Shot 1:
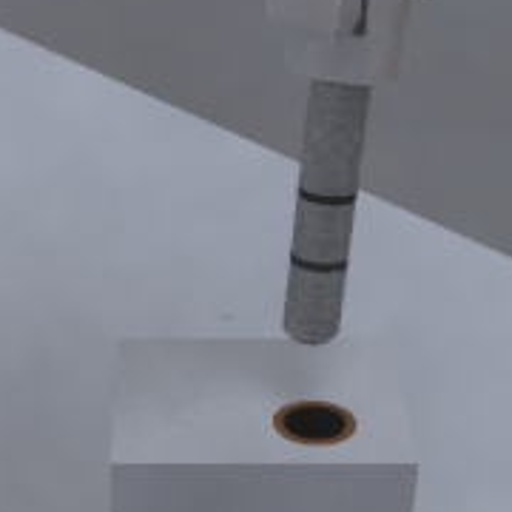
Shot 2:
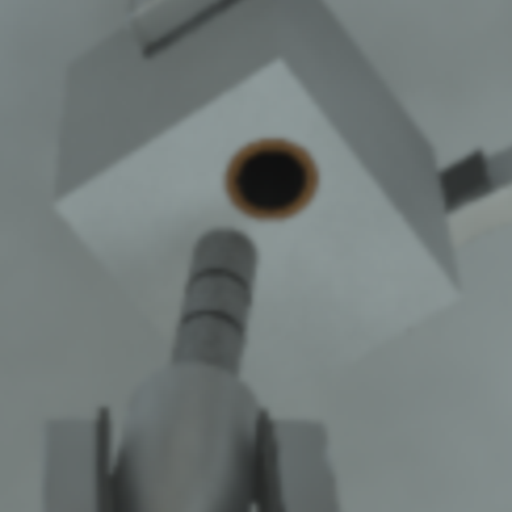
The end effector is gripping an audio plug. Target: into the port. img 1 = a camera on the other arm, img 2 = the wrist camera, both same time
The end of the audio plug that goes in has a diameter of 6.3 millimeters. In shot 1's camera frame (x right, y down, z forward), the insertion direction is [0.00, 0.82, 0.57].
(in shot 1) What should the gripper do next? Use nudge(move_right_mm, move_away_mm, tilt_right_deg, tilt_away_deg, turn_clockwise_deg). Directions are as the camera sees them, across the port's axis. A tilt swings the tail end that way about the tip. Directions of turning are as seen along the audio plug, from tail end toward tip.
nudge(1.1, -5.8, -3, -5, 0)
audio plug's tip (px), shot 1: (309, 336)
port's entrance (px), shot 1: (314, 422)
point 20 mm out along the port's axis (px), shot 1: (325, 260)
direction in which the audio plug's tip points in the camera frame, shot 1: [-0.06, 0.86, 0.50]
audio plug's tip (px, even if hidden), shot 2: (226, 251)
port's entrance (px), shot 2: (271, 179)
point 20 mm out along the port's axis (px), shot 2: (278, 281)
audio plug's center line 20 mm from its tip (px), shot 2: (206, 359)
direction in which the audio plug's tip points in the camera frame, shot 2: [0.17, -0.52, 0.83]
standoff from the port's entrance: 8 mm
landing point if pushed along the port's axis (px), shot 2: (225, 213)
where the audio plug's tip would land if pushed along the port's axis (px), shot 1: (306, 395)
